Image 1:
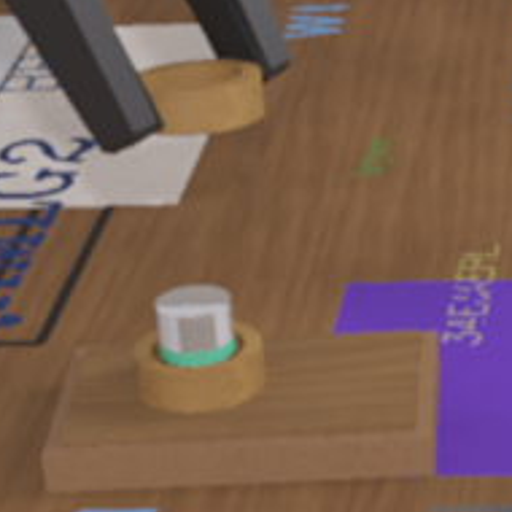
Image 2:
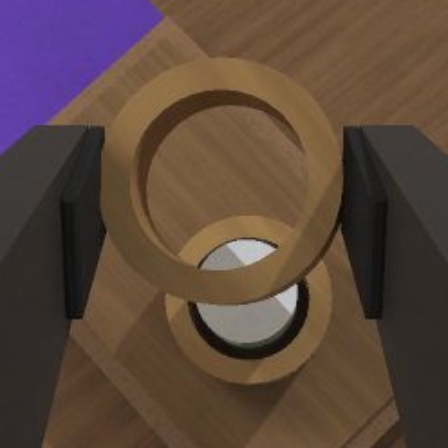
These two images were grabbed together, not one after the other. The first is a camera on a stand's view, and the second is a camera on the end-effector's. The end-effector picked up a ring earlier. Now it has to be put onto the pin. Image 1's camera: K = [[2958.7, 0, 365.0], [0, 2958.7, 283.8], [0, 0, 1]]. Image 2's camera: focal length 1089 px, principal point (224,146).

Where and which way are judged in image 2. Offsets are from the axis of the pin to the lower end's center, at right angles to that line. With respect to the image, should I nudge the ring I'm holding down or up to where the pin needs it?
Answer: down
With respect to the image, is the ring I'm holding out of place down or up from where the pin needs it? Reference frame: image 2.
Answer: up
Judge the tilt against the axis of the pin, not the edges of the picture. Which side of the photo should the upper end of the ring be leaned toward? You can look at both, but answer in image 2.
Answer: The right.
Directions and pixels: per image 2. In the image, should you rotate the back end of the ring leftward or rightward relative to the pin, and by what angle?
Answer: Rightward, 5°
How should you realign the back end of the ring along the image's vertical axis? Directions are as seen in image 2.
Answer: Tilt it up
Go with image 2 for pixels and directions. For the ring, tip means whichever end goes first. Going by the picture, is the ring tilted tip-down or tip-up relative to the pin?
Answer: tip-up
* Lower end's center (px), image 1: (197,119)
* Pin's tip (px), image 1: (192,300)
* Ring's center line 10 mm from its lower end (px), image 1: (193,76)
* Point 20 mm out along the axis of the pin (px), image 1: (184,222)
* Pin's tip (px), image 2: (245,290)
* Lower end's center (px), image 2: (229,188)
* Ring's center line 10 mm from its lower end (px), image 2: (218,179)
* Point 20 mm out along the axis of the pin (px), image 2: (241,276)
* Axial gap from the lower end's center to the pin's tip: 47.2 mm
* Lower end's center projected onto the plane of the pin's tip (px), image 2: (243,243)
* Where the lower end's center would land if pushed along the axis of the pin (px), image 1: (217,308)
